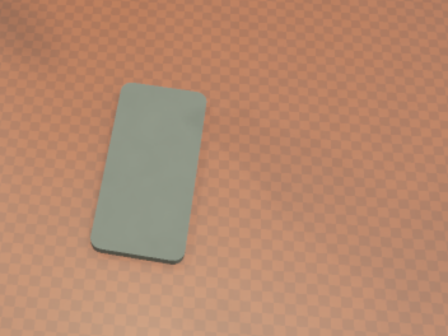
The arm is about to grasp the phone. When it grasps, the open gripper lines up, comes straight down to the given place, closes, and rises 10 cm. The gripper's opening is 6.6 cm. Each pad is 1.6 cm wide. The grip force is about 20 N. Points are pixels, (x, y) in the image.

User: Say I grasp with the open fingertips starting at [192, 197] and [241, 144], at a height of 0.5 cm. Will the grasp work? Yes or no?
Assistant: No
